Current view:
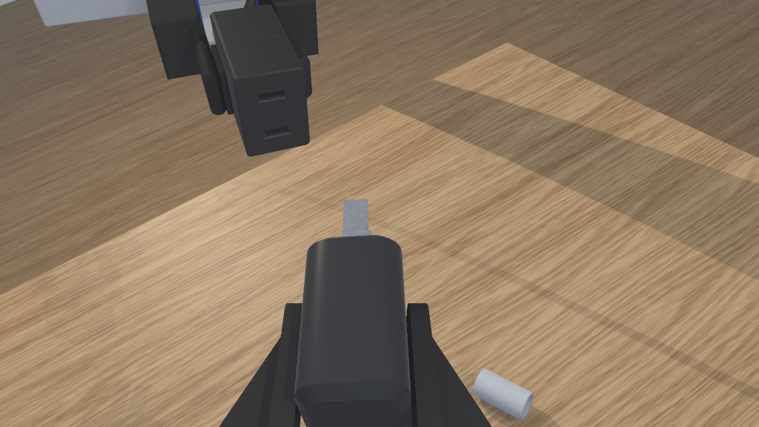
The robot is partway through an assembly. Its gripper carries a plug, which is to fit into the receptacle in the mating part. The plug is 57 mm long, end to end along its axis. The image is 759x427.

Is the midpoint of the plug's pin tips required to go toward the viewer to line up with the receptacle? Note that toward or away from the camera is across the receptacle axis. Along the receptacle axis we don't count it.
yes
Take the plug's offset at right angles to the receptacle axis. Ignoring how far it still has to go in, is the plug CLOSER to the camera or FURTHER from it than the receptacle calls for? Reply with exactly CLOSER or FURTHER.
FURTHER
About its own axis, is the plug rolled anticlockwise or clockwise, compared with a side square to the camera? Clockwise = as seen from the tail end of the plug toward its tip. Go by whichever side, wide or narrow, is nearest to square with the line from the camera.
anticlockwise
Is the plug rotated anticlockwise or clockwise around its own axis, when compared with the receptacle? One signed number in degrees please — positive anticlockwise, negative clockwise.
6
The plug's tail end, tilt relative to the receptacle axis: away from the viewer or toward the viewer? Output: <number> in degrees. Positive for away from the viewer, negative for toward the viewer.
-5
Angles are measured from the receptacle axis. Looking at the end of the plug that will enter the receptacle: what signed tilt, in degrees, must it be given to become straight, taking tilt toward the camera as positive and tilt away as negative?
5°
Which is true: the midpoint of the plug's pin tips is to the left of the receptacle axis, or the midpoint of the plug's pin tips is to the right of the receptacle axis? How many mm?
right, 9.6 mm
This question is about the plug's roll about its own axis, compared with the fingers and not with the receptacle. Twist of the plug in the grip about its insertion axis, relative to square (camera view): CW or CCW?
CCW
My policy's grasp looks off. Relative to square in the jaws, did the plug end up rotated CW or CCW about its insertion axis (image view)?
CCW
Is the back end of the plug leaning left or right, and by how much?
Left, 19°
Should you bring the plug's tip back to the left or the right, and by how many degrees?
The left, 19°
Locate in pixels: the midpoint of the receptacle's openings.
(274, 114)
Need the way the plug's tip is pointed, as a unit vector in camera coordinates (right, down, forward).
[-0.02, -0.74, 0.68]
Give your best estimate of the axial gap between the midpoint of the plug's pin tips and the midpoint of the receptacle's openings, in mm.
31.8 mm
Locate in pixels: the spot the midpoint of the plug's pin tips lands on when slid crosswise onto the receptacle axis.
(305, 189)
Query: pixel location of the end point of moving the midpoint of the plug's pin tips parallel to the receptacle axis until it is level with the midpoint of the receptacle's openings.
(323, 145)
